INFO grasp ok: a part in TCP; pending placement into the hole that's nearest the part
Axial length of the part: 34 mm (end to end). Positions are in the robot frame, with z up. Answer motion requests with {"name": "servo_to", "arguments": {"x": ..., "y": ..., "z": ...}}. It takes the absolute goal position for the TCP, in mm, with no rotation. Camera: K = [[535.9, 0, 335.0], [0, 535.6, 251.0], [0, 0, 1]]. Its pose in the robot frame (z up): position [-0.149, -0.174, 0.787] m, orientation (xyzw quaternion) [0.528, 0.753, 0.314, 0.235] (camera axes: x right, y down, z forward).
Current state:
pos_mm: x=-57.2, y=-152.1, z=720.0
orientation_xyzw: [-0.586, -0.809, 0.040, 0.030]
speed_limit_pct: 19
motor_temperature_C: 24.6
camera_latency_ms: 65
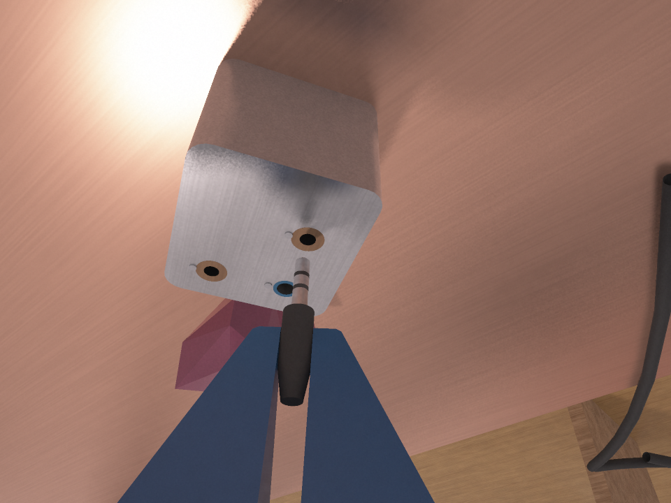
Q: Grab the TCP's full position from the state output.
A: x=-57.2, y=-152.1, z=720.0

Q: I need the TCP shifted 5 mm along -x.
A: {"name": "servo_to", "arguments": {"x": -62.2, "y": -152.1, "z": 720.0}}
